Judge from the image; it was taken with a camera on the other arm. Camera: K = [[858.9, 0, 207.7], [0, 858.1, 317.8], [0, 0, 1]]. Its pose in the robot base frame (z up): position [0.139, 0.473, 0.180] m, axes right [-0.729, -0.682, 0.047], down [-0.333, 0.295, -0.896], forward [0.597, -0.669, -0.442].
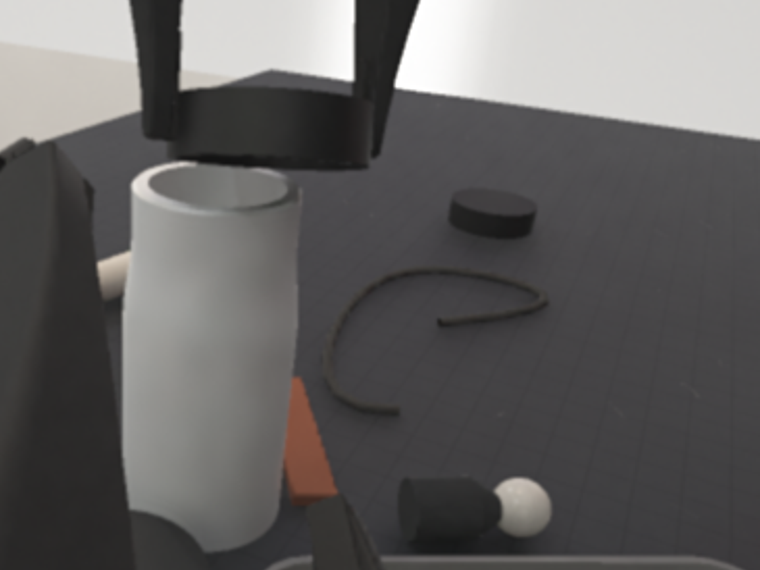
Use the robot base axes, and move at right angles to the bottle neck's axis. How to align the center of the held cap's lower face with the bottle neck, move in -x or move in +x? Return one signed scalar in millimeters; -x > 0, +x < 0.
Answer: -17.4

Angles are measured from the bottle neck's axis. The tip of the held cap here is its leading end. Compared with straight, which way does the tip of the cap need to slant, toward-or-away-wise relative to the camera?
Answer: Away from the camera

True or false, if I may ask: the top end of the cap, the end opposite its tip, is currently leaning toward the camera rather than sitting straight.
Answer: False

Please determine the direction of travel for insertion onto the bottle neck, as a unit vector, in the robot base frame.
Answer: [0.00, 0.00, -1.00]

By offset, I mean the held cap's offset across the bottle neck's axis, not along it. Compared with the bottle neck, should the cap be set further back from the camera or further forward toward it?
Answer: Further back

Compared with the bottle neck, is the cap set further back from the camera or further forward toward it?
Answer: Further forward

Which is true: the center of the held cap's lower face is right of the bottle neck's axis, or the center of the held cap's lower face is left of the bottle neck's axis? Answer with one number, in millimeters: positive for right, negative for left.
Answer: 12.8

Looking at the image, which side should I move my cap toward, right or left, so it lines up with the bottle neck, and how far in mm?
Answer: Left, 12.8 mm

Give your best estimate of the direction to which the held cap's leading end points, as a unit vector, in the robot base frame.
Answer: [-0.22, 0.25, -0.94]

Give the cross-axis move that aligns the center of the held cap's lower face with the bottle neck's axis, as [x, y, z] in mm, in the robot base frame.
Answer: [17.4, -0.8, 0.0]
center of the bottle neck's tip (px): [217, 184]
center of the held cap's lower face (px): [267, 163]
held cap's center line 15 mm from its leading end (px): [270, 104]
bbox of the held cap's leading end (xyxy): [166, 154, 369, 171]
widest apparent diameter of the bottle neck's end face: 164 px
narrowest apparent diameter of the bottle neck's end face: 49 px
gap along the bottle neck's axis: 10.1 mm
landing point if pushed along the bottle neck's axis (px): [264, 201]
